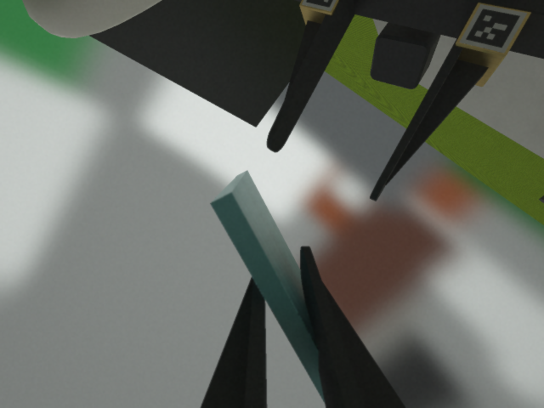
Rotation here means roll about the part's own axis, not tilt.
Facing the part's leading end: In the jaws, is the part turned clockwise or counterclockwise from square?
clockwise
